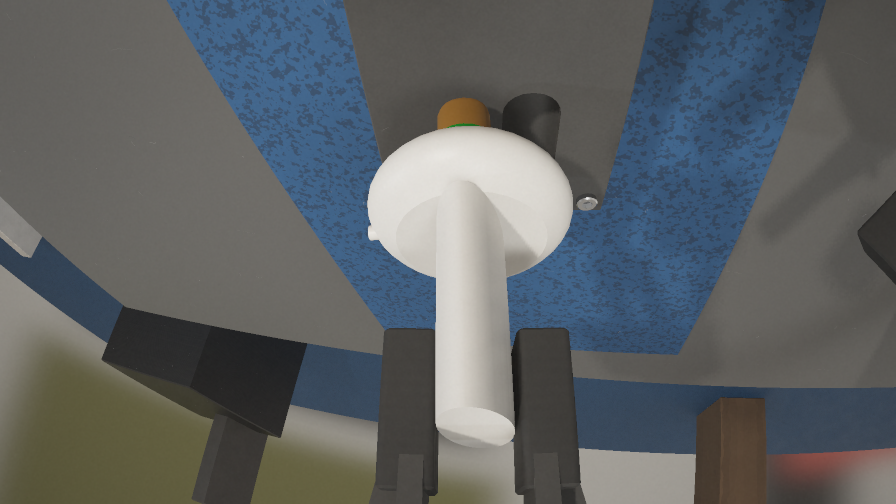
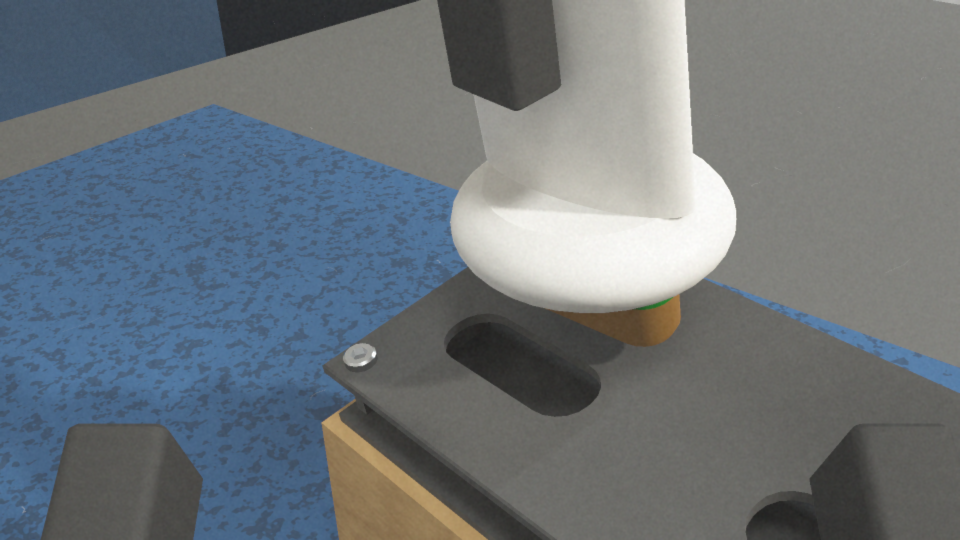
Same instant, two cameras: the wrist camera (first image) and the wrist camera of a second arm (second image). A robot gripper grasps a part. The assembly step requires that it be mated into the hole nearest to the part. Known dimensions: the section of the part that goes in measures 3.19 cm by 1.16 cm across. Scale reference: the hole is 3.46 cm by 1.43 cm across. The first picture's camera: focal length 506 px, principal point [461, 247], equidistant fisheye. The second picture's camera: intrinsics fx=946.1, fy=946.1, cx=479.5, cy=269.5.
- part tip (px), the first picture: [468, 144]
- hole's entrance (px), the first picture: [529, 144]
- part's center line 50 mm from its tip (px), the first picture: [475, 344]
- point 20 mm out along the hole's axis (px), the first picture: [536, 206]
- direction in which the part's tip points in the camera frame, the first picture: [-0.02, -0.86, 0.51]
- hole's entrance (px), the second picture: [519, 361]
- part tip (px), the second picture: [600, 307]
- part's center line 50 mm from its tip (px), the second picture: [565, 53]
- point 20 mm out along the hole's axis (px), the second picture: [504, 275]
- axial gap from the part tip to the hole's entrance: 5.9 mm
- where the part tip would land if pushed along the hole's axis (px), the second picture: [602, 331]
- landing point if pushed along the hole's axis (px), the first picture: [468, 127]
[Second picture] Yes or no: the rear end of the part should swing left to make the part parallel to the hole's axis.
no
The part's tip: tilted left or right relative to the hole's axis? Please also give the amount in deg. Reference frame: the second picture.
right, 2°
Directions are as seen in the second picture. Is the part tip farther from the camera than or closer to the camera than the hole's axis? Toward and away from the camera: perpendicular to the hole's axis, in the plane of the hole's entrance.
farther
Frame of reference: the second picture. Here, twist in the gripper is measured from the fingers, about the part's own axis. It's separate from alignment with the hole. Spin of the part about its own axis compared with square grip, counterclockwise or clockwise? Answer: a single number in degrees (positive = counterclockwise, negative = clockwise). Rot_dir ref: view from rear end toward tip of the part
7
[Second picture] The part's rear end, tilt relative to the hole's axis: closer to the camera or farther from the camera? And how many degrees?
farther, 1°
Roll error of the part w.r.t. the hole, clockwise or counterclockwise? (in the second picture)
counterclockwise
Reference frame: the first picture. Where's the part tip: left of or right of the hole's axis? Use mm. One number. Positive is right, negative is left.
-15.0
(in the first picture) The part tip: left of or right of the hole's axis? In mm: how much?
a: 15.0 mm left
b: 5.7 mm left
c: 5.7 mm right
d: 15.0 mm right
a
